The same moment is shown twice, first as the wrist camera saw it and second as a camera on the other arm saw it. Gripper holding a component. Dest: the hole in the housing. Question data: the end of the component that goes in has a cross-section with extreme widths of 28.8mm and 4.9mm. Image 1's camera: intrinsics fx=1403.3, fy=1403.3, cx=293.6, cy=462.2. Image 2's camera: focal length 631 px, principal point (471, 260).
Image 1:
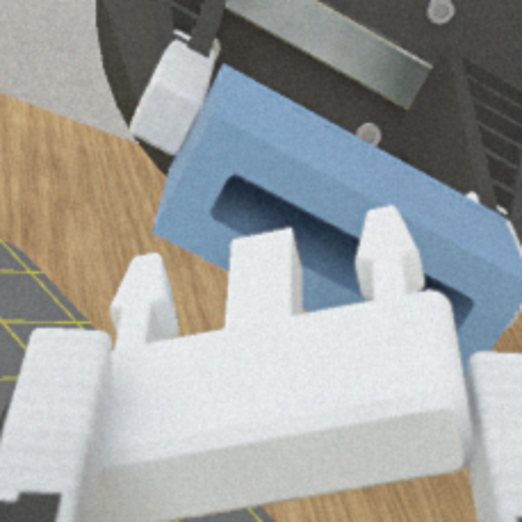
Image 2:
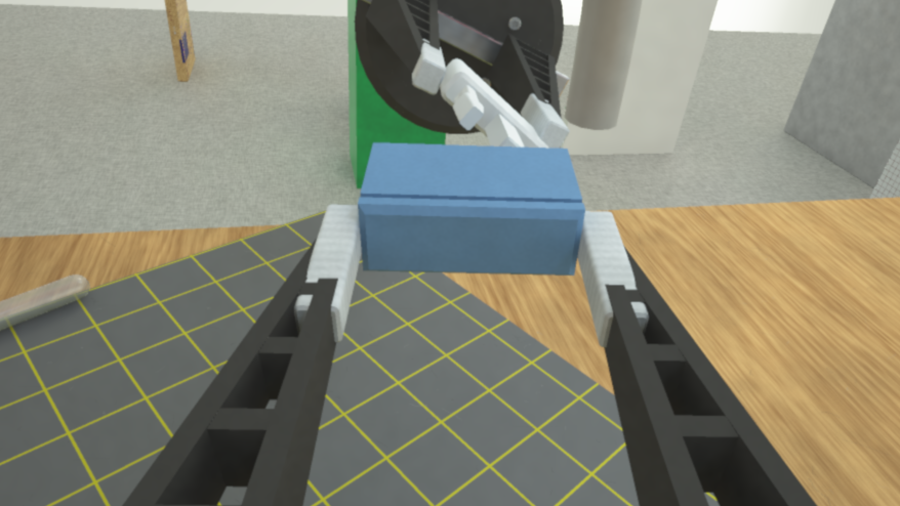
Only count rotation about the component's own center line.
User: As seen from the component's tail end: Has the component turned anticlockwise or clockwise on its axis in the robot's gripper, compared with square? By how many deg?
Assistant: 16.1° anticlockwise
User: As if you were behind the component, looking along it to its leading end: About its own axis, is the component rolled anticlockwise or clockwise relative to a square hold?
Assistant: Anticlockwise
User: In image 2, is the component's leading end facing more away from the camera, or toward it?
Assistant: Toward
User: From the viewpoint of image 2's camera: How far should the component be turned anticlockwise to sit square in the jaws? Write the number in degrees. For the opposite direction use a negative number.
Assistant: 16.1
